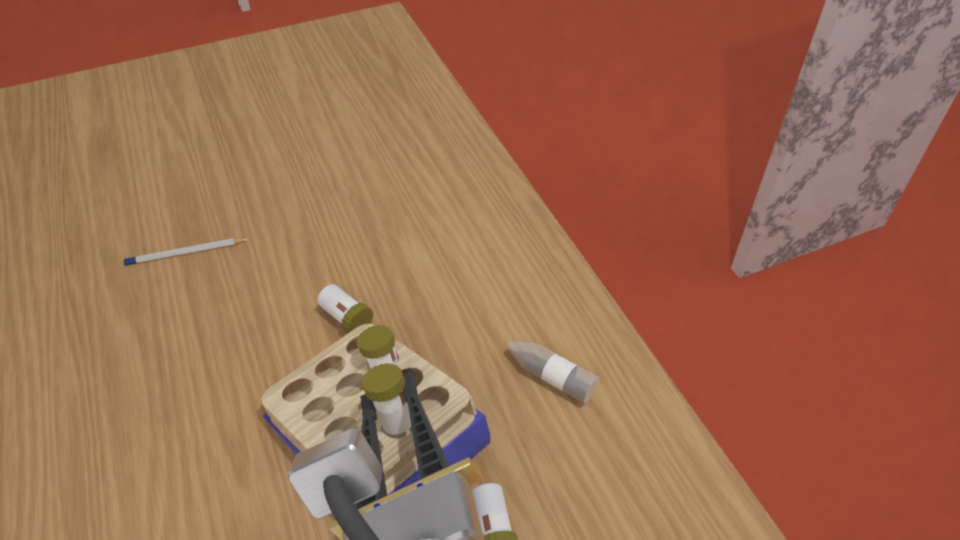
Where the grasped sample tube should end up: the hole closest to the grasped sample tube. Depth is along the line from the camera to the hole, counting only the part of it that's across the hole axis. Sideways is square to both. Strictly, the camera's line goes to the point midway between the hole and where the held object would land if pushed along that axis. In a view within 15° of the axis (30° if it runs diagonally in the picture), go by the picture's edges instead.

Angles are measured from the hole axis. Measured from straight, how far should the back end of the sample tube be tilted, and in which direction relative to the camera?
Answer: 2°, toward the camera

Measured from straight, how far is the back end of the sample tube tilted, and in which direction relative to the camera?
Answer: 2°, away from the camera

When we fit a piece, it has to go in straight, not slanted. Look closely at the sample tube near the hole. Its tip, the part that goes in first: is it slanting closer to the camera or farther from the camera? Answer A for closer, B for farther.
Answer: A
